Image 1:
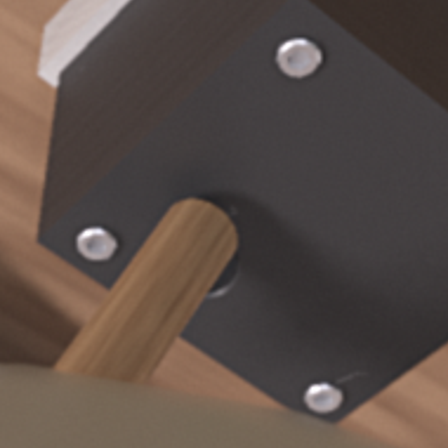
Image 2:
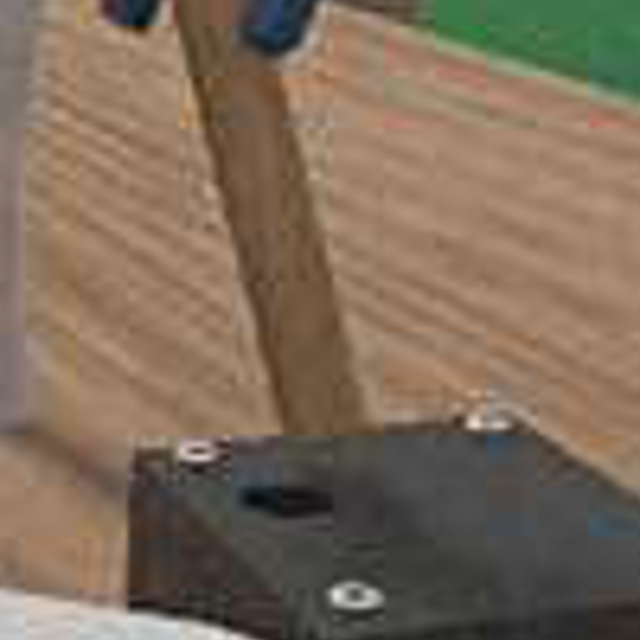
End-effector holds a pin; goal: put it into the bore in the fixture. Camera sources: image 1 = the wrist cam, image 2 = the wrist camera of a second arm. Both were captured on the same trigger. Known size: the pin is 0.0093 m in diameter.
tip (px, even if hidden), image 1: (203, 229)
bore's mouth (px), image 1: (199, 267)
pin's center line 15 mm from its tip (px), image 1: (153, 300)
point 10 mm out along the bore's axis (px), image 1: (198, 320)
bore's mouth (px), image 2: (286, 499)
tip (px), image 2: (328, 439)
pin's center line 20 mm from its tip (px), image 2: (282, 259)
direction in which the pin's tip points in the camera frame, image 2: [0.29, 0.94, 0.19]
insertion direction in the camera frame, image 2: [0.01, 0.90, 0.44]
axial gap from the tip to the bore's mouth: 3.9 mm
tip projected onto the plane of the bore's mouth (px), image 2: (324, 473)
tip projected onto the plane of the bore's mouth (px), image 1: (203, 209)
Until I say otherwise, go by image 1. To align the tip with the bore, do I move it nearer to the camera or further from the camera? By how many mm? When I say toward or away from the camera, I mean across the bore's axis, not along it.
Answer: 9.2 mm further
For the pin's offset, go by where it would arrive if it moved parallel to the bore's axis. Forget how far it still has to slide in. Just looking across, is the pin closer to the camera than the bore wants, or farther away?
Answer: closer
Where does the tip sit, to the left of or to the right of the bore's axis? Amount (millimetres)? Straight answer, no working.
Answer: 0.3 mm right
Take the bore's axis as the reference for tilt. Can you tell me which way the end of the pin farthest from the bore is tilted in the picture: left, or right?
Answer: Left
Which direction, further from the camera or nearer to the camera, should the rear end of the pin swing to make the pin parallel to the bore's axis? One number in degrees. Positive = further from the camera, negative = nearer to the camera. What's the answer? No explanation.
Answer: 2
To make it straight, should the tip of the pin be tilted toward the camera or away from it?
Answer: The tip should be tilted 2° toward the camera.
